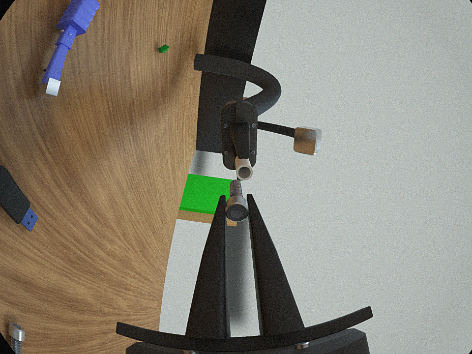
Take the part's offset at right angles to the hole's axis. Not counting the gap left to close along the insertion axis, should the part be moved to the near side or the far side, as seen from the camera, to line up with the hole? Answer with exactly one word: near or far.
near
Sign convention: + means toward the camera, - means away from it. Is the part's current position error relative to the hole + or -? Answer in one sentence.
The error is -.
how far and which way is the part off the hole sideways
7.2 mm left
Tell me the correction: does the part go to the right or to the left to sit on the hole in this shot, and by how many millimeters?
To the right, 7.2 millimeters
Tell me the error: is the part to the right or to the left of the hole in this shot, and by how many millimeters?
To the left, 7.2 millimeters
